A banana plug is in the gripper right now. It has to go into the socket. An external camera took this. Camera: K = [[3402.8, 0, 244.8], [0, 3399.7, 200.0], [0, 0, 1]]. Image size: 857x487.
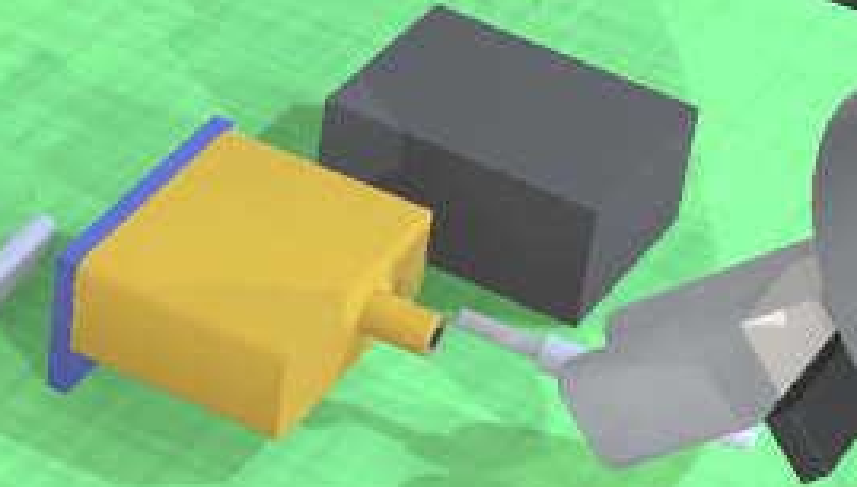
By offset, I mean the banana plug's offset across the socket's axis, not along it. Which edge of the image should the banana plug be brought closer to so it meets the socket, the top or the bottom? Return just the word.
bottom
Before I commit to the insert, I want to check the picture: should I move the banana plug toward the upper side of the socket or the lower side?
Move it toward the lower side in the picture.
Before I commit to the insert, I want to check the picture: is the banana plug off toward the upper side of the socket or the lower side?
It's off toward the upper side in the picture.
